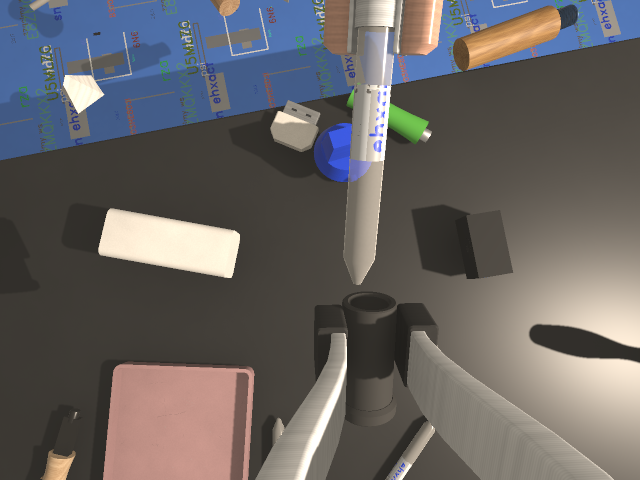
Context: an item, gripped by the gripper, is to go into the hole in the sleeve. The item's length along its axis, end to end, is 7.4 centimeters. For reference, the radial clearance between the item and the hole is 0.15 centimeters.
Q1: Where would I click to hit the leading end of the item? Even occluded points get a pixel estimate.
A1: (357, 283)
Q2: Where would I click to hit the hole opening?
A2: (369, 301)
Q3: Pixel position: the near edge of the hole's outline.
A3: (369, 308)
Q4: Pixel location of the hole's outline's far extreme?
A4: (369, 293)
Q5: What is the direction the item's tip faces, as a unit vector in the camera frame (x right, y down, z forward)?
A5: [-0.05, 0.94, 0.34]
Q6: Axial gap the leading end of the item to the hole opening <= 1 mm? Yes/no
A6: no
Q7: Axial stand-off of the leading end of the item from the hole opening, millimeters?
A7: 8.8 mm
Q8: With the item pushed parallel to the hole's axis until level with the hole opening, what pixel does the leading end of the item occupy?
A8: (356, 310)
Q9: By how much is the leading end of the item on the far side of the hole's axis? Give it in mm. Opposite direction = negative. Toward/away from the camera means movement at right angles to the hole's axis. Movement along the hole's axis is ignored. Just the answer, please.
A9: -7.8
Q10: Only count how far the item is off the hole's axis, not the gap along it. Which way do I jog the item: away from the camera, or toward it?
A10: away
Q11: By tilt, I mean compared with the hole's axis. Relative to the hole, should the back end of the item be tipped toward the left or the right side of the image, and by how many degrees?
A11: Toward the left side, 3 degrees
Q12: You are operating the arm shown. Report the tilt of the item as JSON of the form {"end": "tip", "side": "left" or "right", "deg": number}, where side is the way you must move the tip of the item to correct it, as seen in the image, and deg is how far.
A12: {"end": "tip", "side": "right", "deg": 3}
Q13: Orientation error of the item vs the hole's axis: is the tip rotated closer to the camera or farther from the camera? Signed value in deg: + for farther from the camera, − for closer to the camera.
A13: 5
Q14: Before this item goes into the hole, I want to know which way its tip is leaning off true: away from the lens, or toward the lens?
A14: Away from the lens
